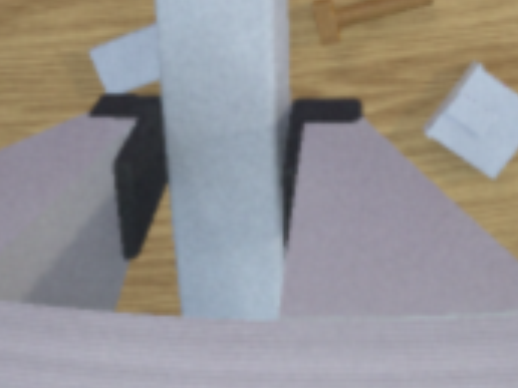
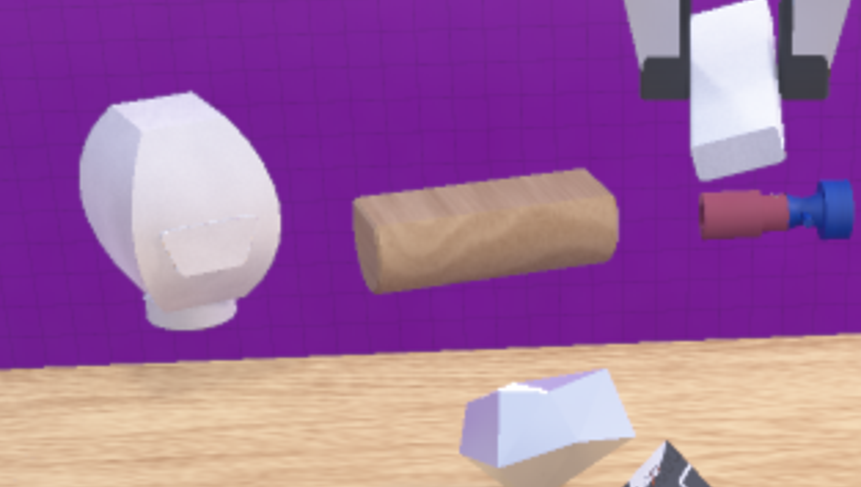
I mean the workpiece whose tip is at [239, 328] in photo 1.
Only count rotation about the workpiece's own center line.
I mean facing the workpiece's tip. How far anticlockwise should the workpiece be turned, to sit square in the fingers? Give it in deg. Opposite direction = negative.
-15

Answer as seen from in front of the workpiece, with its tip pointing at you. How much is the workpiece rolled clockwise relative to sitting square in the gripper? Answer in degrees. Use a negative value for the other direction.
-15

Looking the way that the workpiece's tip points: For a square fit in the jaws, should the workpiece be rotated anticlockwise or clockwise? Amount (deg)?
15 degrees anticlockwise

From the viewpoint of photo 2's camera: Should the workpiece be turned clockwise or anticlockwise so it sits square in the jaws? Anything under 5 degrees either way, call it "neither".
clockwise
